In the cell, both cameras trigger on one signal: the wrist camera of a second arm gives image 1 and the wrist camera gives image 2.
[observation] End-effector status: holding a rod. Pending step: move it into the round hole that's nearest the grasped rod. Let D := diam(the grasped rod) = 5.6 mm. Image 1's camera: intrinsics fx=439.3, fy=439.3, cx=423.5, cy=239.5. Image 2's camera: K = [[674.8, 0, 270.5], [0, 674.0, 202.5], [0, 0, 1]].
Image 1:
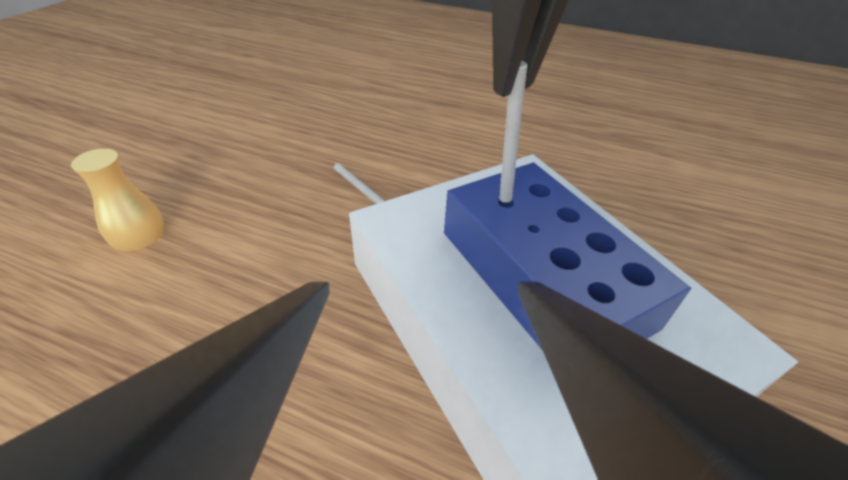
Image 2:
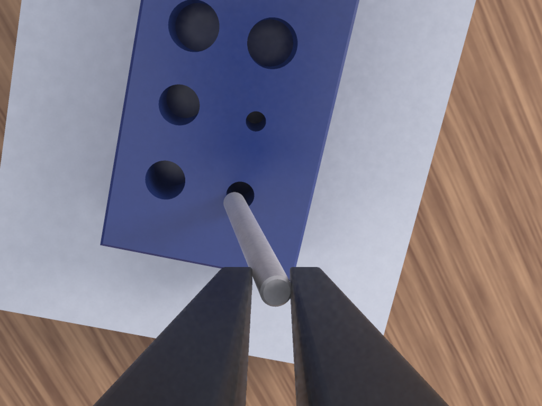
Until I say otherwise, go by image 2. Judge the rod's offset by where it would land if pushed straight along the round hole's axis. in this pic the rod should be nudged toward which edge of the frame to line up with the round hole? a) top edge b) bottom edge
a
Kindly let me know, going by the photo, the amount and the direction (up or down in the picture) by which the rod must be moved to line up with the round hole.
Up, 1.7 mm
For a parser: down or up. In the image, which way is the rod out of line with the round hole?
down
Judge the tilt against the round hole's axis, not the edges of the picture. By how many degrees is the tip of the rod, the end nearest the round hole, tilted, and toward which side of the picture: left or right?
7.4° to the left
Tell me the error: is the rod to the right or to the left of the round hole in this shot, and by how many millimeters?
To the left, 1.6 millimeters
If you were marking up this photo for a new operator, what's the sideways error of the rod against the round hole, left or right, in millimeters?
Left, 1.6 mm
